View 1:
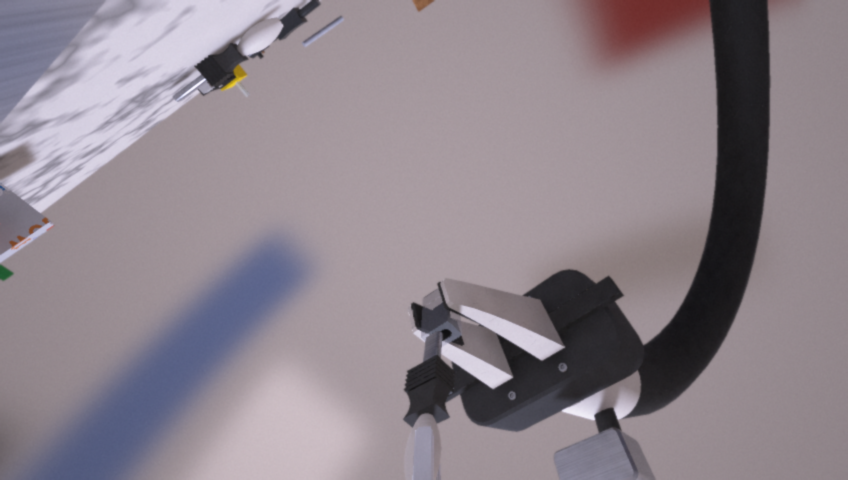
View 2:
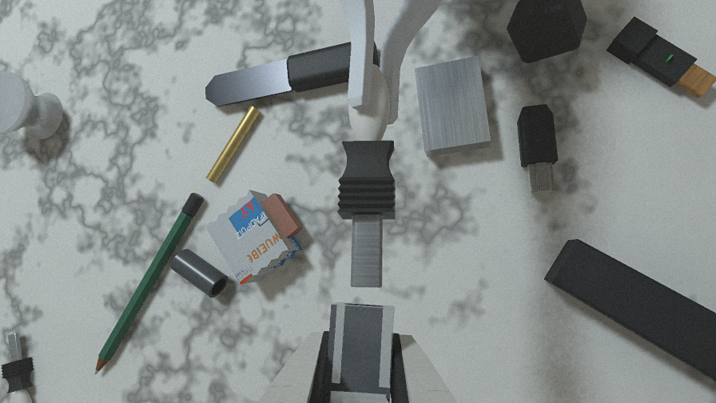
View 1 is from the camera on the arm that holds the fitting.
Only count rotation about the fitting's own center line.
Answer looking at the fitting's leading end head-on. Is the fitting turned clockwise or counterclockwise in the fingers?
Clockwise
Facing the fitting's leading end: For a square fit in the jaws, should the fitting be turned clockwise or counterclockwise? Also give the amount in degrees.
Counterclockwise, 31°
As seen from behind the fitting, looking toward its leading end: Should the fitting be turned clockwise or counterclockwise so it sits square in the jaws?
Clockwise
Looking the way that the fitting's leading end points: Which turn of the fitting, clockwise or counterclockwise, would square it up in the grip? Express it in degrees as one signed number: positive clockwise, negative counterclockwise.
31
